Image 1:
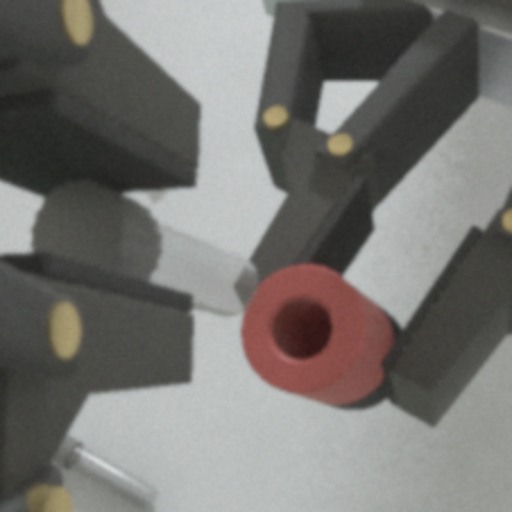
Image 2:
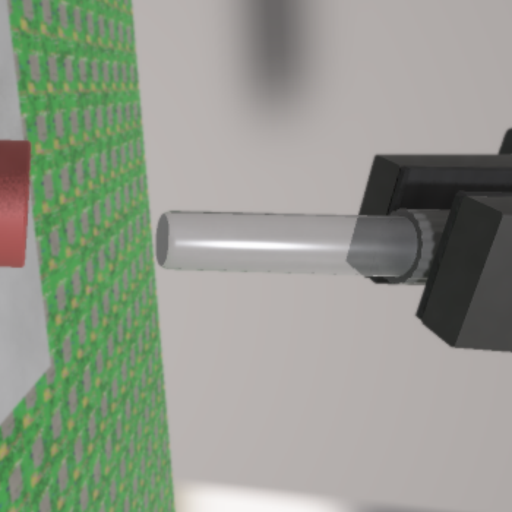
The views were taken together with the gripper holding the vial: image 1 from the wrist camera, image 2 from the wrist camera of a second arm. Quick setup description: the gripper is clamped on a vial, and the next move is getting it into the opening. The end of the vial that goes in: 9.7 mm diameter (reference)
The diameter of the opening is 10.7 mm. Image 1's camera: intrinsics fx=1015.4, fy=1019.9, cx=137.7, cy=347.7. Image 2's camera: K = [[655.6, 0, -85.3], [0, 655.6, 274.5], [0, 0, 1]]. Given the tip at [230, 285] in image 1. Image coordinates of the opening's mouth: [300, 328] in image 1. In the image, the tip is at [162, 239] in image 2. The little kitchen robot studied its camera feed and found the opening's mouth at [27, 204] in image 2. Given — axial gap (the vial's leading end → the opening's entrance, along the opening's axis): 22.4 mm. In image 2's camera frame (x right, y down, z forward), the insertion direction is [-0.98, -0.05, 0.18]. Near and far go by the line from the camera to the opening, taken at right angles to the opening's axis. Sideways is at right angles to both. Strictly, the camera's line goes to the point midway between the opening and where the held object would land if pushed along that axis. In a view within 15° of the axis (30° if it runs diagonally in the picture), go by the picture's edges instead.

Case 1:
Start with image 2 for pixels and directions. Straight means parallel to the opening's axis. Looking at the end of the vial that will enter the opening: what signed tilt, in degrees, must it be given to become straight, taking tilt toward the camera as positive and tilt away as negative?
-4°
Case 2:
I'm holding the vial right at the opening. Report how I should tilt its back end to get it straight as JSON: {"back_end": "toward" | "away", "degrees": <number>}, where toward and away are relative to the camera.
{"back_end": "toward", "degrees": 4}
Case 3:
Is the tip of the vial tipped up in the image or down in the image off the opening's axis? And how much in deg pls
Down, 1°
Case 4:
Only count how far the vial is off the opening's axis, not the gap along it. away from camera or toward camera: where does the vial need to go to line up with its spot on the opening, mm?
away from camera, 1.5 mm
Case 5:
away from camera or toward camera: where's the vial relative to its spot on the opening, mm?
toward camera, 1.5 mm
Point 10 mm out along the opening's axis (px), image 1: [282, 318]
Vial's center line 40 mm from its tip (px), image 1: [103, 242]
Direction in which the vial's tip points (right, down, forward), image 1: [0.45, 0.07, 0.89]
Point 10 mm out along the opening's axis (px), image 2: [86, 206]
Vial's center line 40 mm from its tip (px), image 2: [421, 247]
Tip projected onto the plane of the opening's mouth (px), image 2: [26, 234]
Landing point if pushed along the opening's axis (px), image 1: [277, 310]
